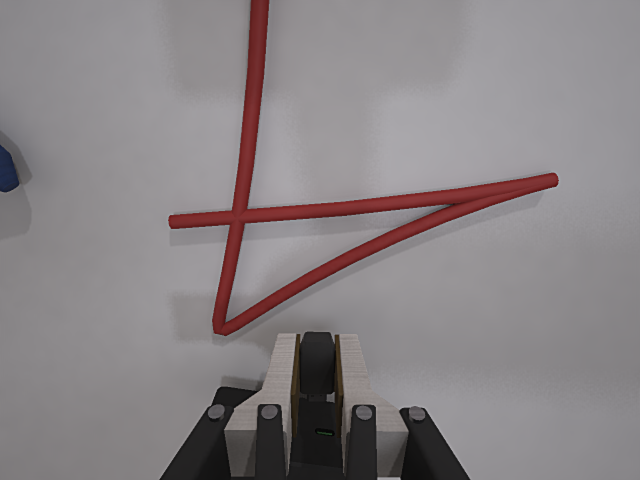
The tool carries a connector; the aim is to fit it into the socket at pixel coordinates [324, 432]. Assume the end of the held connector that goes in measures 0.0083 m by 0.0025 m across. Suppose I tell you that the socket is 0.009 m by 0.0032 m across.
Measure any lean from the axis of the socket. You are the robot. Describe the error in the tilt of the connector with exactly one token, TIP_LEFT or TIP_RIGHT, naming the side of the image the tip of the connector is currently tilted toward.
TIP_RIGHT
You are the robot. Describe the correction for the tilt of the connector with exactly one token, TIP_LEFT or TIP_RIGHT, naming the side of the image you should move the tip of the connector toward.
TIP_LEFT
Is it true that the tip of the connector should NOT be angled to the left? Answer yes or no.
no
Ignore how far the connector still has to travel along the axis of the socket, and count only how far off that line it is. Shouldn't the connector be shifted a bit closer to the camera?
No
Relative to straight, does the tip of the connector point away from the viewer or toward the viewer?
away
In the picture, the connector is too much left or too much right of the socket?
Too much left
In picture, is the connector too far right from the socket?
No
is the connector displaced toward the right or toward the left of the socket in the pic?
toward the left
